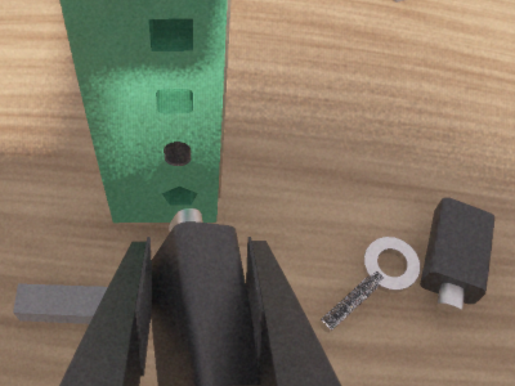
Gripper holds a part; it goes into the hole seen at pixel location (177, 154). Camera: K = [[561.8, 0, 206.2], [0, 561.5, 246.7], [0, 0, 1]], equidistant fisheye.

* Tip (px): (185, 219)
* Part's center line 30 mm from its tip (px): (205, 371)
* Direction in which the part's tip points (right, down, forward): [-0.13, -0.87, 0.47]
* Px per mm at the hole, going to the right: 4.1
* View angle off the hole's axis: 52.3°
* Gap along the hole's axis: 0.0282 m
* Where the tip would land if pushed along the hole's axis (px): (186, 109)
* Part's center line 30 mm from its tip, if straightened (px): (184, 372)
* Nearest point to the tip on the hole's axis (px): (175, 258)

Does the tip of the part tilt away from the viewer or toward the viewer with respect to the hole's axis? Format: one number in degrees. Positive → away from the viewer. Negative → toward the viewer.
0.6

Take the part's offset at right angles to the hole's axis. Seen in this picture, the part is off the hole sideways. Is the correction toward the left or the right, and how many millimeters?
Toward the left, 1.8 mm

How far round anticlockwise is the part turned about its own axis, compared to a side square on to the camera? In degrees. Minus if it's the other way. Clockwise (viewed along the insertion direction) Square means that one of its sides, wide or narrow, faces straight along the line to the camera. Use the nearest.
-25.2

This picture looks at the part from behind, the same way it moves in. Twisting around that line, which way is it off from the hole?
Clockwise.

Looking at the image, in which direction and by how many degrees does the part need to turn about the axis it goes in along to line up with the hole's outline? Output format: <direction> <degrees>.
counterclockwise 22.7

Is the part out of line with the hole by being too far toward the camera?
Yes

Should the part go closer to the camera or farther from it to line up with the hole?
Farther

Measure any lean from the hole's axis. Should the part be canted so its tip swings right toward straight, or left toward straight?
Right

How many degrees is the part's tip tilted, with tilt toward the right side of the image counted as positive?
-6.9°

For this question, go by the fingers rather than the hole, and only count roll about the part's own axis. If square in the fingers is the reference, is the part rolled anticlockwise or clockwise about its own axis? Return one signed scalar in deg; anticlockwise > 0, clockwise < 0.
-22.6
